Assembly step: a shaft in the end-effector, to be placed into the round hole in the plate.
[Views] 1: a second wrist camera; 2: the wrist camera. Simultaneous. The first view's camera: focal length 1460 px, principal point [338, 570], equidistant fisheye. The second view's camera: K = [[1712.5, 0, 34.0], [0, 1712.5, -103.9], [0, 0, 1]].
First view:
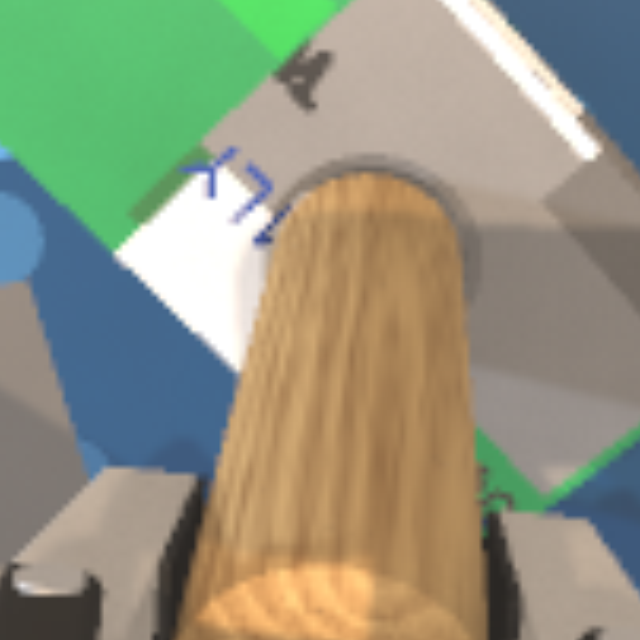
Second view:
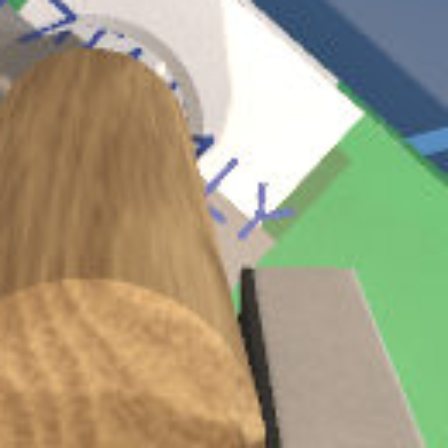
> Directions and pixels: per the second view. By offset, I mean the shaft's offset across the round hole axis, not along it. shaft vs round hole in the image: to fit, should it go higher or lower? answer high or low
high

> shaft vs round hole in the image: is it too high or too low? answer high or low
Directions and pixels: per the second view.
low
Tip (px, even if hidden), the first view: [367, 259]
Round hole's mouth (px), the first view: [371, 261]
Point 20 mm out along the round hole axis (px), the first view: [367, 316]
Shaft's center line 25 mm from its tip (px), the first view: [361, 331]
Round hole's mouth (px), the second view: [86, 130]
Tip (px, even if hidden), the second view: [90, 142]
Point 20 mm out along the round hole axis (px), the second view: [85, 167]
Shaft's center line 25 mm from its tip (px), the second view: [90, 192]
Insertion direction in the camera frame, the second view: [0.04, -0.08, 1.00]
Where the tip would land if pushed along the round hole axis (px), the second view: [90, 138]
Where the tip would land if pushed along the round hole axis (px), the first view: [368, 253]

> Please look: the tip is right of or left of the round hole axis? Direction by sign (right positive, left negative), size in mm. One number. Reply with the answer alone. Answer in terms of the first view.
-0.6
